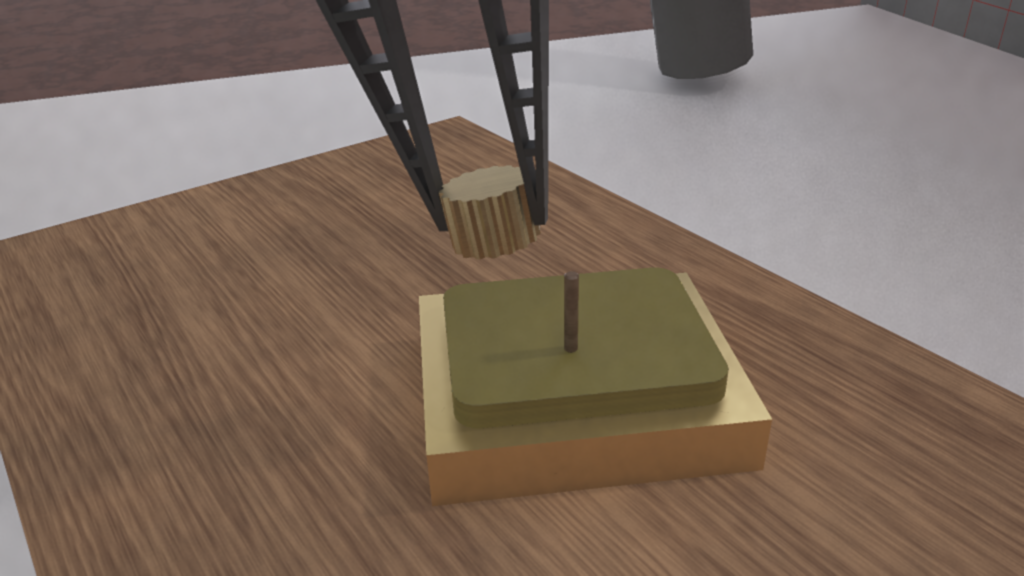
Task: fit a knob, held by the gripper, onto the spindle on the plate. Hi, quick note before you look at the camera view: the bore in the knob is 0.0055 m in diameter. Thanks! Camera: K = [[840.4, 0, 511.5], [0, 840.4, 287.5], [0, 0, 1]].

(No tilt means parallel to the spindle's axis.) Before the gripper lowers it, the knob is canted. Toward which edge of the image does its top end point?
Left
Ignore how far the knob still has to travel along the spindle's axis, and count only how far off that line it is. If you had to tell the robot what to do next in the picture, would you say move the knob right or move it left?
I'd say move it right.
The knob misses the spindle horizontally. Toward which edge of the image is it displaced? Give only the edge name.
left
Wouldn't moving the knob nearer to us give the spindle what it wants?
Yes
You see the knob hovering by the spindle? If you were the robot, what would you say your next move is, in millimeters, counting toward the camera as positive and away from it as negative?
+6.6 mm
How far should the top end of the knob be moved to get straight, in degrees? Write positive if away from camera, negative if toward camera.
-4°
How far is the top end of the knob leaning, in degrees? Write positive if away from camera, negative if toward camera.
+4°
